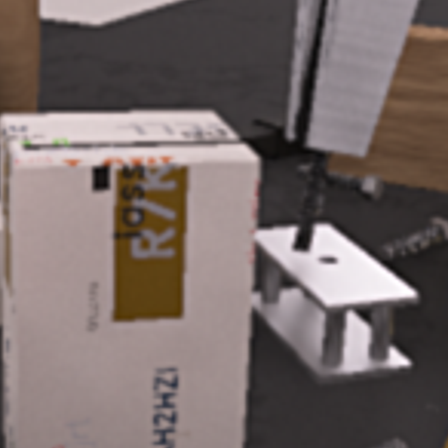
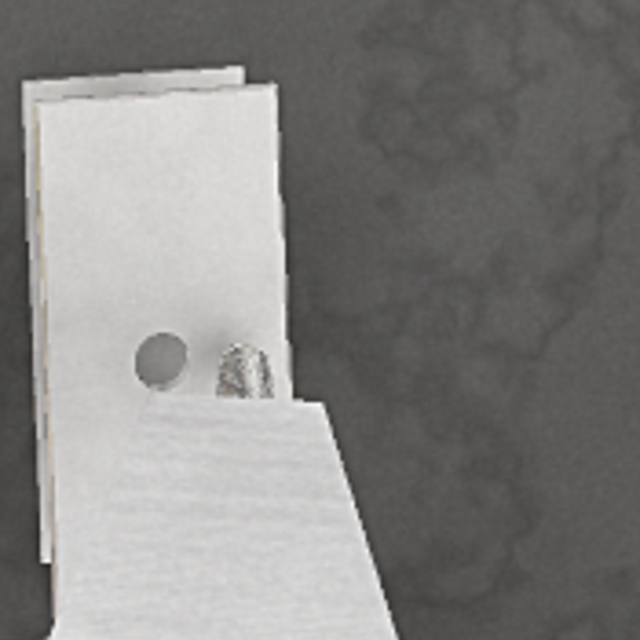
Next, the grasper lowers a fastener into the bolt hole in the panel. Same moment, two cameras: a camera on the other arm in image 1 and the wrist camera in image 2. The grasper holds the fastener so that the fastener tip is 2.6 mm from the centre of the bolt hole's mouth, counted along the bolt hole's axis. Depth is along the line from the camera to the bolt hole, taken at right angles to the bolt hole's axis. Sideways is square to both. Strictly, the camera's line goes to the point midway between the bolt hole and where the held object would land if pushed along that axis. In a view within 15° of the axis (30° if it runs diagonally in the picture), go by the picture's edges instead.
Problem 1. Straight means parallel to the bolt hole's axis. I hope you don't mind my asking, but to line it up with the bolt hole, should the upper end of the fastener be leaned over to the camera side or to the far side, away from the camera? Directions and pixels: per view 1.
Camera side

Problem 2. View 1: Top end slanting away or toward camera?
away

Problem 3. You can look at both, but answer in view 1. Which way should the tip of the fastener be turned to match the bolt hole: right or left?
Right

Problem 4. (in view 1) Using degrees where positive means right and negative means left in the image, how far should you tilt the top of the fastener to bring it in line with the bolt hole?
-7°

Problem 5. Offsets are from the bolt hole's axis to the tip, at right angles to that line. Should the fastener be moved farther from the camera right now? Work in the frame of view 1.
Yes

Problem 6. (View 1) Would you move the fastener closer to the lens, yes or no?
No
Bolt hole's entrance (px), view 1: [328, 259]
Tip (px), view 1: [300, 251]
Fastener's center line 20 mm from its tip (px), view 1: [318, 168]
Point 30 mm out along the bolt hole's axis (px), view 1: [338, 138]
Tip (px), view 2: [244, 368]
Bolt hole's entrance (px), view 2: [162, 361]
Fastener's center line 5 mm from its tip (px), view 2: [243, 392]
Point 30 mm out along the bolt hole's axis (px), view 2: [219, 470]
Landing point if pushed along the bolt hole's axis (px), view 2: [239, 360]
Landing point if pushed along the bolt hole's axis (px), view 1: [300, 261]
